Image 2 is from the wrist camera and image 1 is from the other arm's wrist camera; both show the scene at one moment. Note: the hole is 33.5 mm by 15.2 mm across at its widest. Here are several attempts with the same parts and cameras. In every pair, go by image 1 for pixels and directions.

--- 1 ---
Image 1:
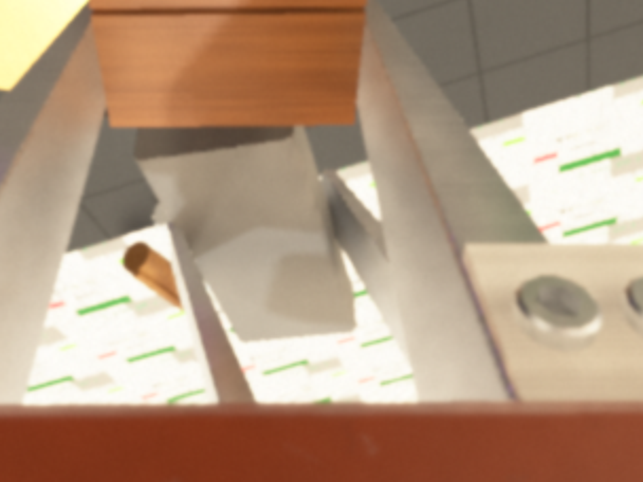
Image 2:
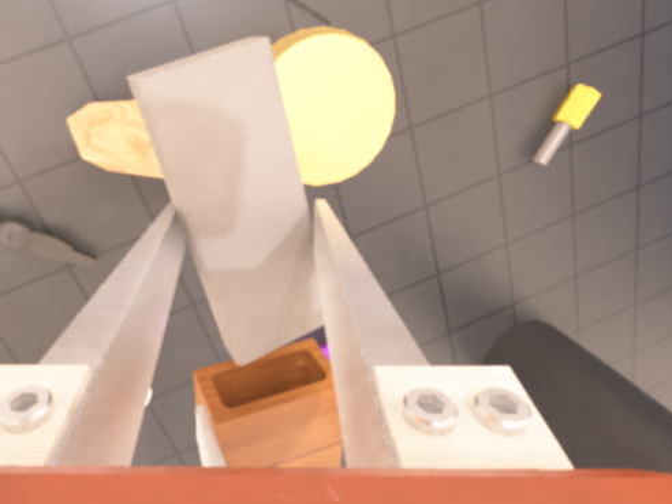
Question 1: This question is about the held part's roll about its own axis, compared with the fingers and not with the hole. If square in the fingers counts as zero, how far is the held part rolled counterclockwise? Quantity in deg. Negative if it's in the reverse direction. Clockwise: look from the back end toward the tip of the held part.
+24

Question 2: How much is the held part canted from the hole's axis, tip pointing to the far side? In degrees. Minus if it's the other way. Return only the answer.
-4
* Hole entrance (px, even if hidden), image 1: (233, 80)

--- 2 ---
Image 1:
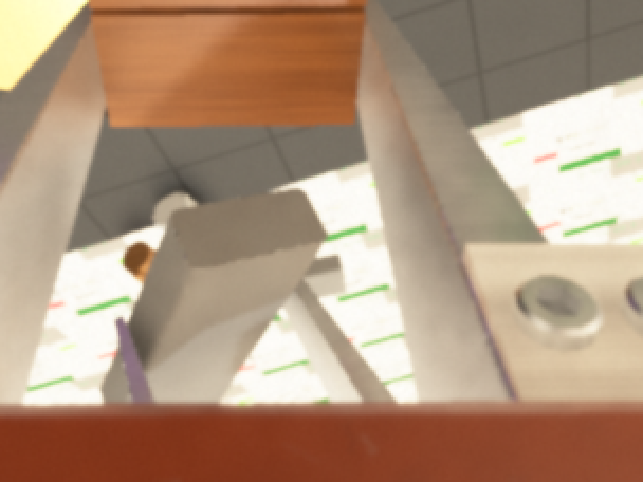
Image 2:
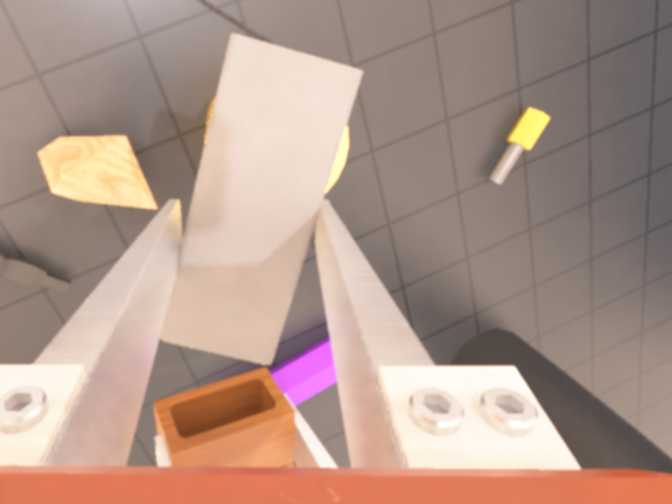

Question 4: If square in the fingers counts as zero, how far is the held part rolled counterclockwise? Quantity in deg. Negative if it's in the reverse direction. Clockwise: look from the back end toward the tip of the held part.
+1

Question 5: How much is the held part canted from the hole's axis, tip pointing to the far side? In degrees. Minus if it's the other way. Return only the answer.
-4
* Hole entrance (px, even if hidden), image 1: (233, 80)

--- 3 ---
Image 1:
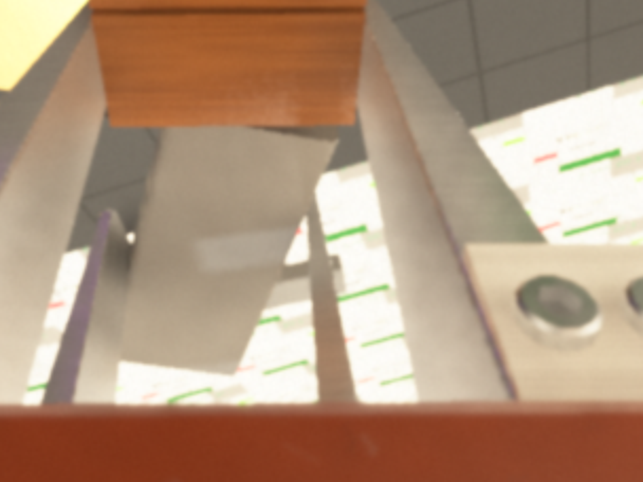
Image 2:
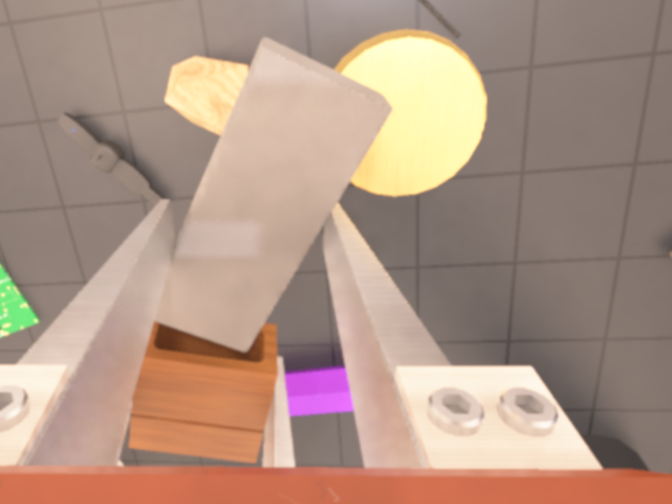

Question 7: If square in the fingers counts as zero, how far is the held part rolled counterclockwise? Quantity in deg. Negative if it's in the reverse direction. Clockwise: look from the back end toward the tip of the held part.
-1

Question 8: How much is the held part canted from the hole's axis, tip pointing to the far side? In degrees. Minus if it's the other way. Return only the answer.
+2
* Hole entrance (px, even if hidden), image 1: (233, 80)

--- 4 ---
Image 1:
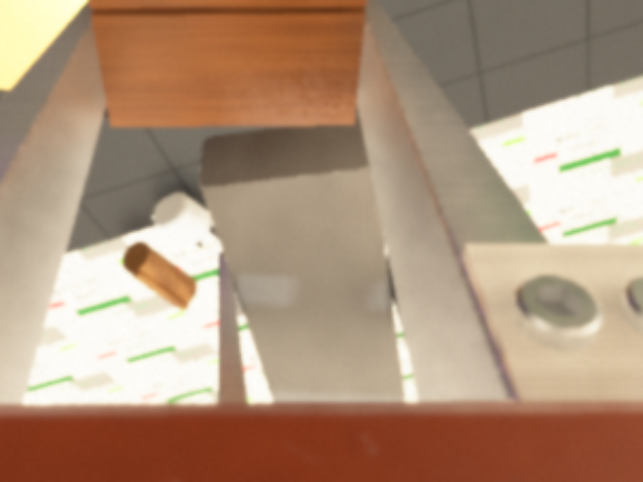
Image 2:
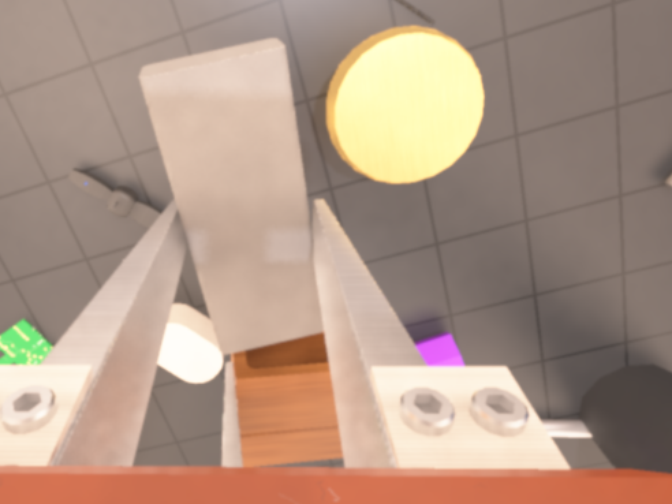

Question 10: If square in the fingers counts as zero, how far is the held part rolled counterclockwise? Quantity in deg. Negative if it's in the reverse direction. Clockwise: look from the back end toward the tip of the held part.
+8

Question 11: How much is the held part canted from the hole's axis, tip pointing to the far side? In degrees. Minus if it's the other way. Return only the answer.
+3
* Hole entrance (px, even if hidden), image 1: (233, 80)

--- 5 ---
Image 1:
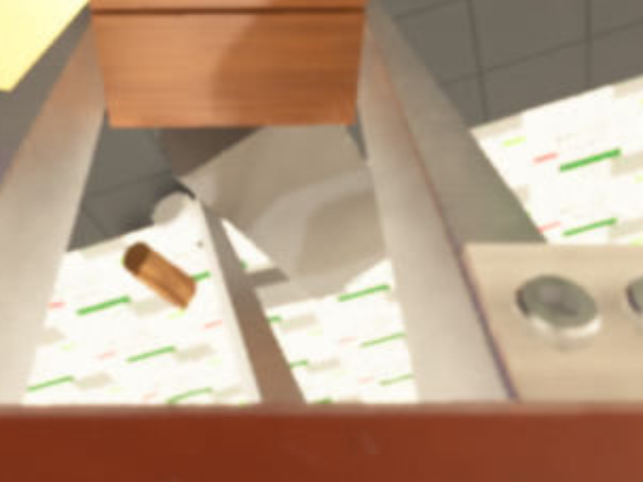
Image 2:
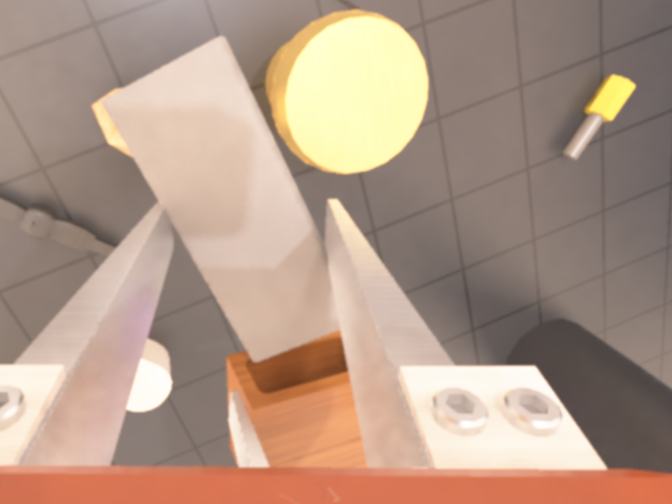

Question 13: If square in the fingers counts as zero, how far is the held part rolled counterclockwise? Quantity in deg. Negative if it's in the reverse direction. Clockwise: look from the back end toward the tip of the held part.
-1

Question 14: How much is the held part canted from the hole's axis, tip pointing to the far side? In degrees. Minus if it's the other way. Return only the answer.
-14
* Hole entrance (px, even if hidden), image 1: (233, 80)
